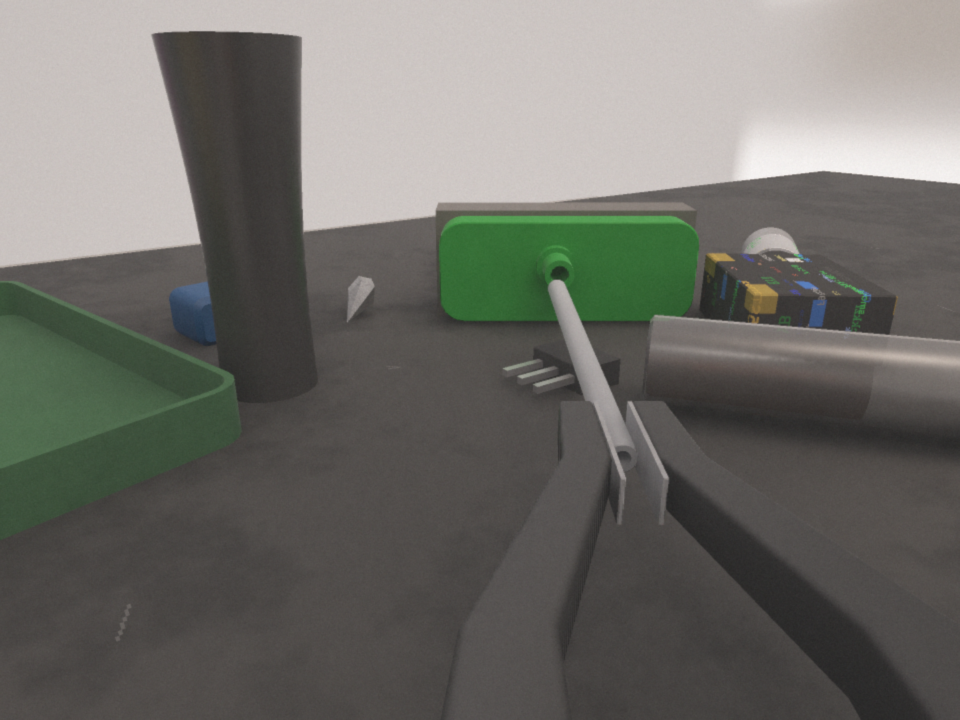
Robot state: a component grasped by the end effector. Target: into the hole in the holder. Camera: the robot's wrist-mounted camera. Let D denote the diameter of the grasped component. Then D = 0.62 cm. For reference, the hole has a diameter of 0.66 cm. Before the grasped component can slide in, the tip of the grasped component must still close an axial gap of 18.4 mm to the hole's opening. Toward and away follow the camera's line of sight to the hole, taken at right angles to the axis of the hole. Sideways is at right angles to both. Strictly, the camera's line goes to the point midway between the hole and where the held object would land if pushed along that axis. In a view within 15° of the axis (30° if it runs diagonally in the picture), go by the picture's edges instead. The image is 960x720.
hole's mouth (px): (559, 275)
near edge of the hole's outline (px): (556, 267)
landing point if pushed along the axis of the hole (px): (551, 275)
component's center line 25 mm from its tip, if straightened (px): (564, 309)
